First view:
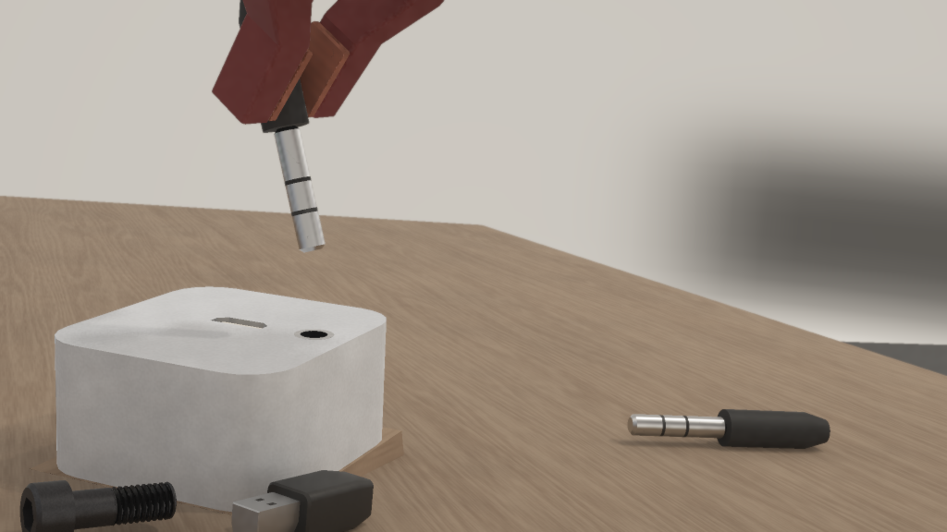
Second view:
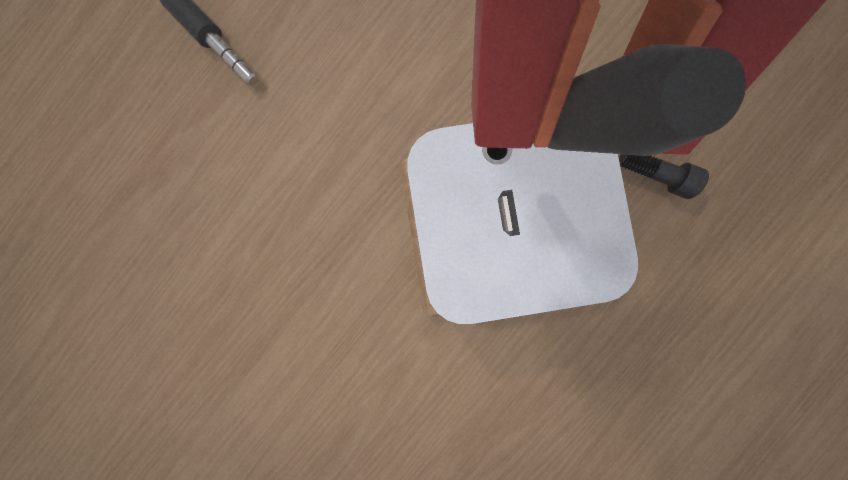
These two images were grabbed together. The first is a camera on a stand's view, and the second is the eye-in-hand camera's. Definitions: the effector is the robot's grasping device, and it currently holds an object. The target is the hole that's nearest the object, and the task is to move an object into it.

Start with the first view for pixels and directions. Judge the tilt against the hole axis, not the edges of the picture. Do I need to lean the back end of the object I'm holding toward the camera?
Yes.

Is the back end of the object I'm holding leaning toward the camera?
No.

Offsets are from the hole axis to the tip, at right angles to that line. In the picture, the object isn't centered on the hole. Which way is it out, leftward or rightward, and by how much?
Leftward, 1 mm

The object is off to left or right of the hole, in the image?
Left

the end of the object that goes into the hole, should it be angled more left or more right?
left

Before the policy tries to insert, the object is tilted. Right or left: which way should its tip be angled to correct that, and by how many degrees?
Left, 13.7 degrees

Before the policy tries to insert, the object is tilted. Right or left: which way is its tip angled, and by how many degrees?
Right, 13.7 degrees

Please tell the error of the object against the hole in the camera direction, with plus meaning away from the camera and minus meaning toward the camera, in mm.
-1 mm

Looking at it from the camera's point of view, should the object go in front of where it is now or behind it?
behind
